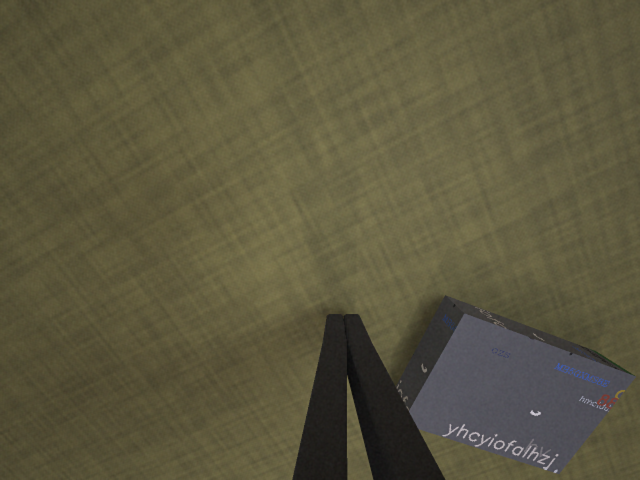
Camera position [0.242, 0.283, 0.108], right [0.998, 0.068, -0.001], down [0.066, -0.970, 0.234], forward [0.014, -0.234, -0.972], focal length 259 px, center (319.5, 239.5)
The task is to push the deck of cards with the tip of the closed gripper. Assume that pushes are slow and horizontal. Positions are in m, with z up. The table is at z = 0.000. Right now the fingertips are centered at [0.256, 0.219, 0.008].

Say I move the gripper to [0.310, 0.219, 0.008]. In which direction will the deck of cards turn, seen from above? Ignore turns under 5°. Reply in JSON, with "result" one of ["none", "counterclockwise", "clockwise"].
{"result": "clockwise"}
